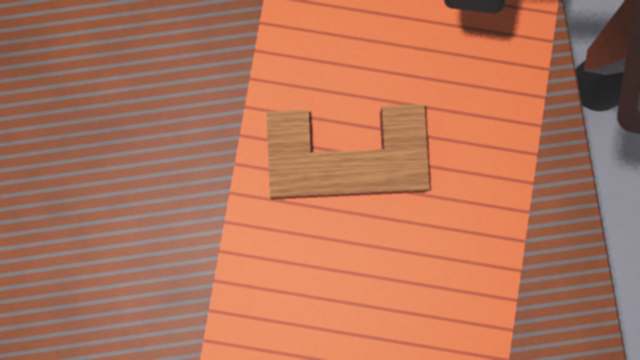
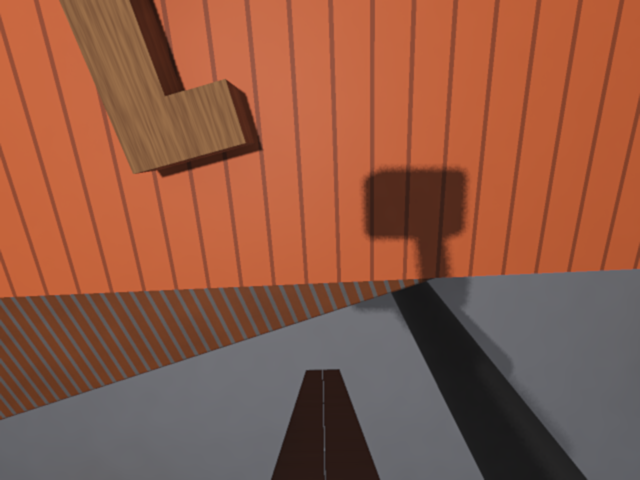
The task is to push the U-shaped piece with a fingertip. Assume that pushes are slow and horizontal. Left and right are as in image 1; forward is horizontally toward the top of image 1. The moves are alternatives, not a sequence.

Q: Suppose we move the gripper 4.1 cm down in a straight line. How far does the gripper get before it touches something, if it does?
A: All the way

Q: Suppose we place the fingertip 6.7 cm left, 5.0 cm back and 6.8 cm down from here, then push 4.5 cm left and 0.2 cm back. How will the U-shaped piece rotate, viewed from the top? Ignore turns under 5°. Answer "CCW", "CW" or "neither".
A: neither

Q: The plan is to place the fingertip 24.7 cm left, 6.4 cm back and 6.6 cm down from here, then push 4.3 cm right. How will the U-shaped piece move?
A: It slides along with almost no turn.
